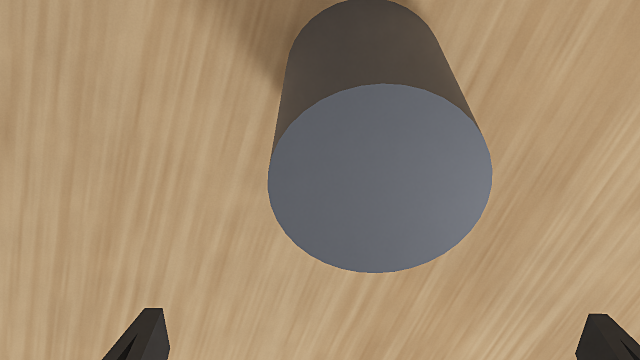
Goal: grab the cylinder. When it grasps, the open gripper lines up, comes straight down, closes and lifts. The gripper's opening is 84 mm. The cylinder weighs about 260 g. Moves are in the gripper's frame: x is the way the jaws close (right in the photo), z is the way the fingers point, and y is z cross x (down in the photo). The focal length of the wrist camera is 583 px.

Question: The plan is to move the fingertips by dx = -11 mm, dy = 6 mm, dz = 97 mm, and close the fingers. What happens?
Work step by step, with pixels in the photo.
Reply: Open fingertips: (201, 133) and (442, 135)
Their height above the table: 49 mm
Way in: a finger hits the cylinder at (471, 208).
Answer: A finger hits the cylinder on the way in.

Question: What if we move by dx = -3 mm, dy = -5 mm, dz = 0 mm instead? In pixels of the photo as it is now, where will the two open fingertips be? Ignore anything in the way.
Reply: (146, 309) and (571, 314)

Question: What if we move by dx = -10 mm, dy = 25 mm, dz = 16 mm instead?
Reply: (156, 351) and (495, 356)

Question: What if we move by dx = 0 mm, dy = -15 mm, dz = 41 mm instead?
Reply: (197, 163) and (536, 166)
